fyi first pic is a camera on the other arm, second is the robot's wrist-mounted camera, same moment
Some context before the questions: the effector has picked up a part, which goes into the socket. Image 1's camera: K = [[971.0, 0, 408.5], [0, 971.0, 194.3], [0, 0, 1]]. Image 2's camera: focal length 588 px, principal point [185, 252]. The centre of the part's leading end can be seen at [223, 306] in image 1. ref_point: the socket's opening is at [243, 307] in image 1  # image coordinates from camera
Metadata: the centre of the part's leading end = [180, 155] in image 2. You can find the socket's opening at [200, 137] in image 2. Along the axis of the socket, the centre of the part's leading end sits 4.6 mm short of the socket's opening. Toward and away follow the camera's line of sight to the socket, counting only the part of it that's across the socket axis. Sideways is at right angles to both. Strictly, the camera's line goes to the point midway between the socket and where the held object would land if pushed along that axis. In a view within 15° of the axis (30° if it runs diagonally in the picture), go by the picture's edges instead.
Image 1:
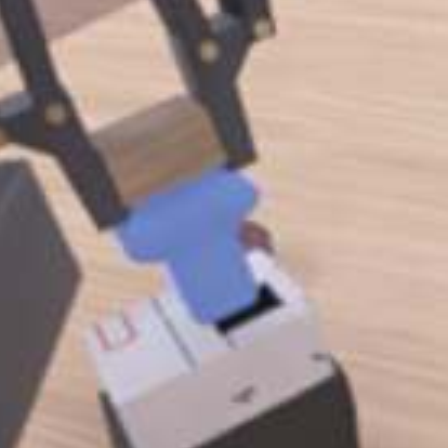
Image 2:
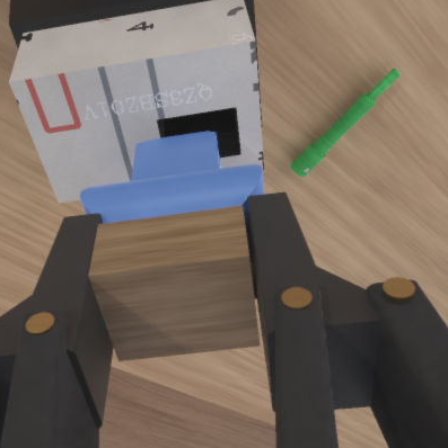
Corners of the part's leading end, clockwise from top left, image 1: [191, 311], [241, 286], [255, 300], [203, 327]
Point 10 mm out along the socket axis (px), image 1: [234, 280]
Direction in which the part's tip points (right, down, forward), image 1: [0.27, 0.86, 0.43]
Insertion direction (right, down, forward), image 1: [0.17, 0.83, 0.53]
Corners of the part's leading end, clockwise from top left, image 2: [146, 140], [207, 131], [213, 169], [155, 178]
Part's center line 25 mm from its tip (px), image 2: [180, 208]
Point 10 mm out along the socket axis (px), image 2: [202, 160]
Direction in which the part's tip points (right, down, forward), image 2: [0.00, -0.63, 0.78]
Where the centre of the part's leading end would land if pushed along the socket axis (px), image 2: [179, 145]
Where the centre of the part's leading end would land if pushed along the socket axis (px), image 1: [227, 318]
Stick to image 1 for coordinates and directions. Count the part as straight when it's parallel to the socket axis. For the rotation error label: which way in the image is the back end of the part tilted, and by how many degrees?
Left, 3°
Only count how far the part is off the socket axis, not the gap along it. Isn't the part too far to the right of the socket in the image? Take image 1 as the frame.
No
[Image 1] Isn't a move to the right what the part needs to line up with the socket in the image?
Yes
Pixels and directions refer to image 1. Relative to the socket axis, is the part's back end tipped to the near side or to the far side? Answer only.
Far side
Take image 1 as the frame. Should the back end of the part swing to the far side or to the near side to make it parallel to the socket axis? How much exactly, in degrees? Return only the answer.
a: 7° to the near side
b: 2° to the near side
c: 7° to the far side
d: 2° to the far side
a
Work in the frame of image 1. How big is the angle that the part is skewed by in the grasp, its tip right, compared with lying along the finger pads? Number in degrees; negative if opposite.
0
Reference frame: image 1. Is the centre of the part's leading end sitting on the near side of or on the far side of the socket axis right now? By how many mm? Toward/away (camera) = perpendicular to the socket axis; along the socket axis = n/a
2 mm to the near side
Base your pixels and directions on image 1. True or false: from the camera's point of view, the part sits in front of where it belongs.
True
